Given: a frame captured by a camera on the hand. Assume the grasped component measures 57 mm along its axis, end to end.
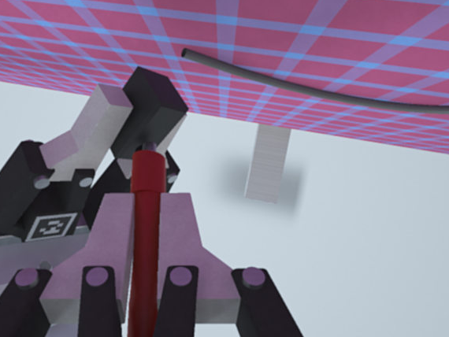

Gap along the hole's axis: 1.5 mm

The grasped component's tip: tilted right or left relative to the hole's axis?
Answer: Right

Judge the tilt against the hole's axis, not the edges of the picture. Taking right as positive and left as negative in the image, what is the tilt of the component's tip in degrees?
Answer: 25°
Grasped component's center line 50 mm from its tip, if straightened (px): (231, 294)
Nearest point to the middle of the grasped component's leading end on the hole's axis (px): (144, 152)
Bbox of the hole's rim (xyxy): [135, 144, 149, 154]
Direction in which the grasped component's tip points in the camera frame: [0.00, -0.87, 0.49]
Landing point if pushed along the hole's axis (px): (147, 141)
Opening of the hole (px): (142, 149)
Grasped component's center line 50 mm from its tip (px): (144, 316)

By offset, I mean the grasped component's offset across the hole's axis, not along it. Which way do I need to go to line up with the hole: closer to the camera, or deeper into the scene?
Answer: Deeper into the scene.
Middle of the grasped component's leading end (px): (149, 145)
